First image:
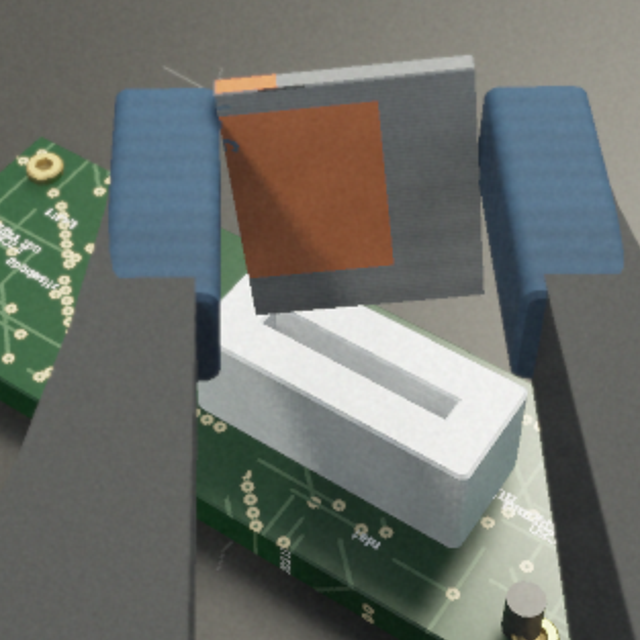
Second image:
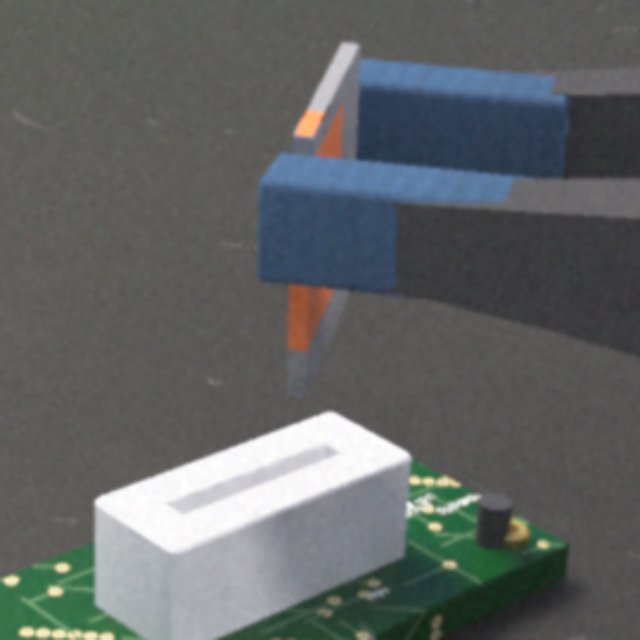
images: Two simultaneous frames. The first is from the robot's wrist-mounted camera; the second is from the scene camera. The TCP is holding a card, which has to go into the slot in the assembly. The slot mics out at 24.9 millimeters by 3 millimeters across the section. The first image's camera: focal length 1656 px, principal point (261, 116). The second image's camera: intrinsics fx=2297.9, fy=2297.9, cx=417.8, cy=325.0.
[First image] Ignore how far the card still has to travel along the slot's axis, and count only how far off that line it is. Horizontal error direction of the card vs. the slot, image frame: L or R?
R
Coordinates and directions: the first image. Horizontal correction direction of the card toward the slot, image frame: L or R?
L
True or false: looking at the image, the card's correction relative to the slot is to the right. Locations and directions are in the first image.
False
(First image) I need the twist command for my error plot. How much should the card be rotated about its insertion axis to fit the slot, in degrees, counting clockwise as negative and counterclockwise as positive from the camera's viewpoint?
-36°
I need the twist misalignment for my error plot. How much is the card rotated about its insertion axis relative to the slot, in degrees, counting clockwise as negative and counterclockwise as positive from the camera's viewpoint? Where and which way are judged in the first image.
36°
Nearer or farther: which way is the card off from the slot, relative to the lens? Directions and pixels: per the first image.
Nearer
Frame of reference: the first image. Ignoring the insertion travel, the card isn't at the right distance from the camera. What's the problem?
It's too close to the camera.
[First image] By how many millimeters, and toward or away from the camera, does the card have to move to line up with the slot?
6.4 mm away from the camera.
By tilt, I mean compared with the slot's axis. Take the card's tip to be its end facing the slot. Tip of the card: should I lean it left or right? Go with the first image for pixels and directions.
Left.
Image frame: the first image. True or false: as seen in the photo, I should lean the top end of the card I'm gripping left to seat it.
False
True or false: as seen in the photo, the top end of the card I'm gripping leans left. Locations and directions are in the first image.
True
